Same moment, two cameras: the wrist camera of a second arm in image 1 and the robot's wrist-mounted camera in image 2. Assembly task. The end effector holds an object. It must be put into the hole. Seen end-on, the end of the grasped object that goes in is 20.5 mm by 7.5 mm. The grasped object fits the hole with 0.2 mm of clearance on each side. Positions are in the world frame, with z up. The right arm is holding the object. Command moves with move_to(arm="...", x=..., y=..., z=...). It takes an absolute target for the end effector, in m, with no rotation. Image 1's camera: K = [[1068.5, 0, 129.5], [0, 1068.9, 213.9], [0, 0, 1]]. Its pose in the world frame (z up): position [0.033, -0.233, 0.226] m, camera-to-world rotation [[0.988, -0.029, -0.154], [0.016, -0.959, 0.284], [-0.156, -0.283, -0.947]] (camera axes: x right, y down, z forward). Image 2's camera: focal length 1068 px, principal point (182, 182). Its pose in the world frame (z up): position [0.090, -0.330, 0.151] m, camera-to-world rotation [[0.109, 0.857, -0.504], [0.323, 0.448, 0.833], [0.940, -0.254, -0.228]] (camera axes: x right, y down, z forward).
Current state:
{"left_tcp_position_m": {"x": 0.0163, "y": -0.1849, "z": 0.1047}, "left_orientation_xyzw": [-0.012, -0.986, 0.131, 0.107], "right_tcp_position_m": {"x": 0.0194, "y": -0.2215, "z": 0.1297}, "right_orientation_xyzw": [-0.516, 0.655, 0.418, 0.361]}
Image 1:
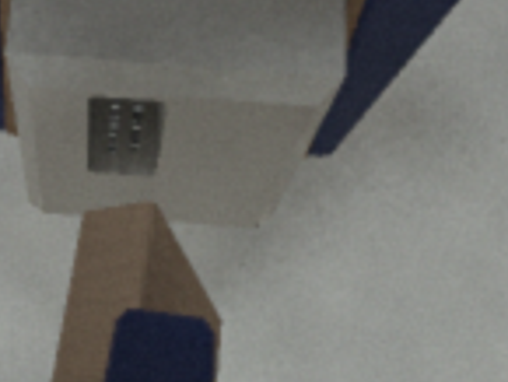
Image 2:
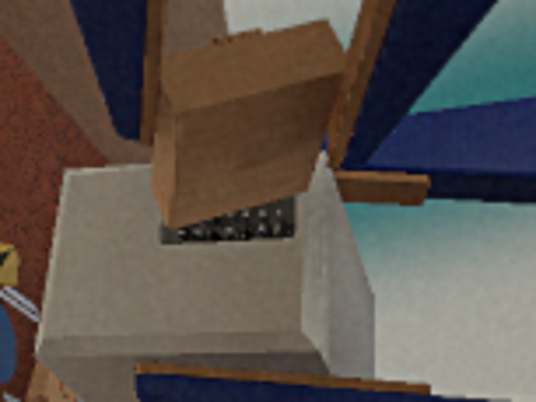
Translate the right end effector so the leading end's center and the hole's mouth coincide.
move_to(arm="right", x=0.0152, y=-0.2061, z=0.1251)

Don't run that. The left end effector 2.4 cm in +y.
move_to(arm="left", x=0.0163, y=-0.1609, z=0.1047)
